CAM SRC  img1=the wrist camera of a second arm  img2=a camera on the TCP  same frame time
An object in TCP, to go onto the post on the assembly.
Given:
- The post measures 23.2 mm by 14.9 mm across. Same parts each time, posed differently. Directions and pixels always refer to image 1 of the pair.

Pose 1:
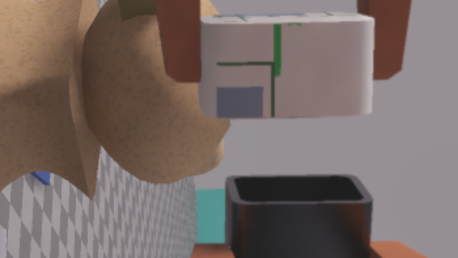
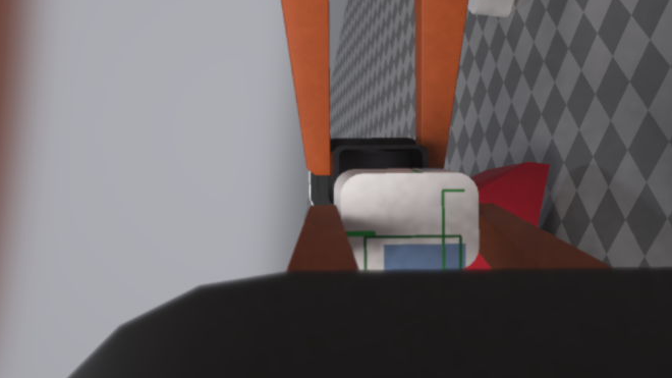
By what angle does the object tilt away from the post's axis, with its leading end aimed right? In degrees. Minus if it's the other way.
1
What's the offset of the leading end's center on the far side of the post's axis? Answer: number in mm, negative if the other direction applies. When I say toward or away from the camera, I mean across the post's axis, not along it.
8.2
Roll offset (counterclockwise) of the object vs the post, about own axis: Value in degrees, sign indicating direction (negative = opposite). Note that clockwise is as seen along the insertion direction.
0
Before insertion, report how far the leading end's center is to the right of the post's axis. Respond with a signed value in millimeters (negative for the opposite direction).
-3.0
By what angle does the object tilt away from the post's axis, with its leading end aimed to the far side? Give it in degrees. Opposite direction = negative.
-5
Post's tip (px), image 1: [296, 188]
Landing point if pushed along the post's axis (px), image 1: [279, 172]

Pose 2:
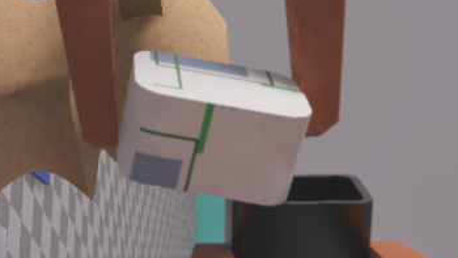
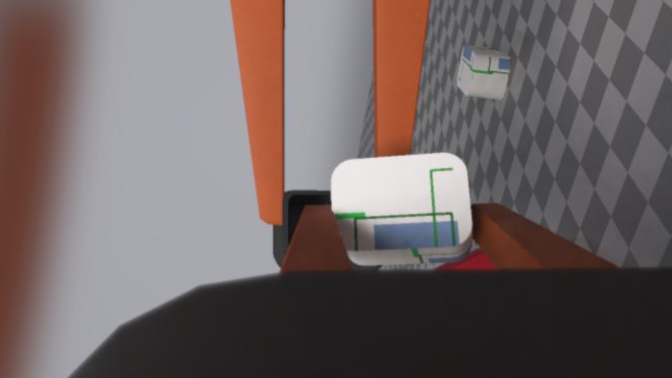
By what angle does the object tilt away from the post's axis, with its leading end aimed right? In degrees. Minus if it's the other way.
-12
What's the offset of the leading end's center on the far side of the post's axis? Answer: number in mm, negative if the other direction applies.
-2.3
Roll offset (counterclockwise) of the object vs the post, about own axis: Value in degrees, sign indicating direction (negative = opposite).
1
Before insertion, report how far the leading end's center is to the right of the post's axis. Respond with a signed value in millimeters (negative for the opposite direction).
-16.5
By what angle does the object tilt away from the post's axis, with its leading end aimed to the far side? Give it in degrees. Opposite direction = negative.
6
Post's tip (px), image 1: [296, 188]
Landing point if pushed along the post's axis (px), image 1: [199, 189]
